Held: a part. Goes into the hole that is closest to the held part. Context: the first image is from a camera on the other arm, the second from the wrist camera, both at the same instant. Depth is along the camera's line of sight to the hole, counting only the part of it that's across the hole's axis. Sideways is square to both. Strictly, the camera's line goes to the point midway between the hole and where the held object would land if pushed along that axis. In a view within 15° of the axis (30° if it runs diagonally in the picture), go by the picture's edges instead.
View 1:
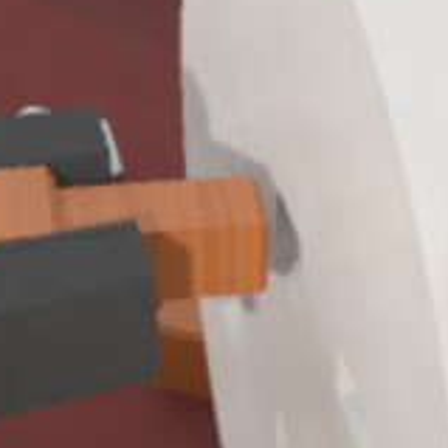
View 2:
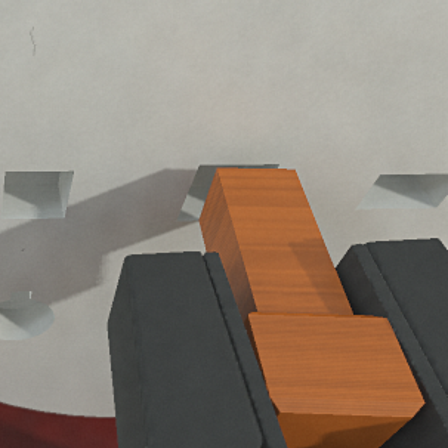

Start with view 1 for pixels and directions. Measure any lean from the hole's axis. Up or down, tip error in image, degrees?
Down 4°
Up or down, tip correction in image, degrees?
Up 4°
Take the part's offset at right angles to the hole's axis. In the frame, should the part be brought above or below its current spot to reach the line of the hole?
Below
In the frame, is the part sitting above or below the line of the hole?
Above
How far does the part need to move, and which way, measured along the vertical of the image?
3 mm toward the bottom
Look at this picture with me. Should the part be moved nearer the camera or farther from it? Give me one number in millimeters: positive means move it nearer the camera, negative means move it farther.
-2 mm
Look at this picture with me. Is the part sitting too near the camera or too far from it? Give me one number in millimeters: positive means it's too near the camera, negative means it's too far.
+2 mm
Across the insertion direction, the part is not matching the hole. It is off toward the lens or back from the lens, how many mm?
Toward the lens, 2 mm.
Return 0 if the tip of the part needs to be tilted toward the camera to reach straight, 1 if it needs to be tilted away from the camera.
1
